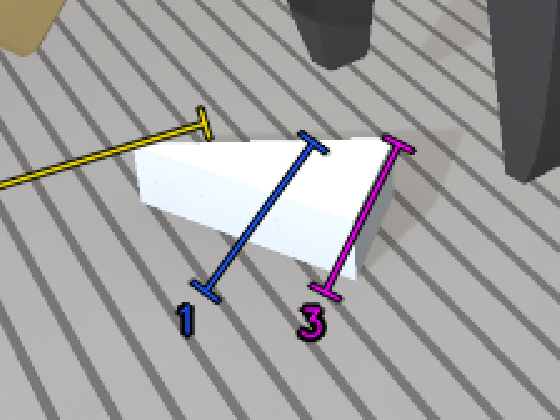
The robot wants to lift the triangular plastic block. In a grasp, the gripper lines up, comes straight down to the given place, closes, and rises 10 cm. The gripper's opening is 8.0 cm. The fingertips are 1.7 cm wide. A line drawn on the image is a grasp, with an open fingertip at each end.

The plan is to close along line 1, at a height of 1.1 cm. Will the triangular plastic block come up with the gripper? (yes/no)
yes
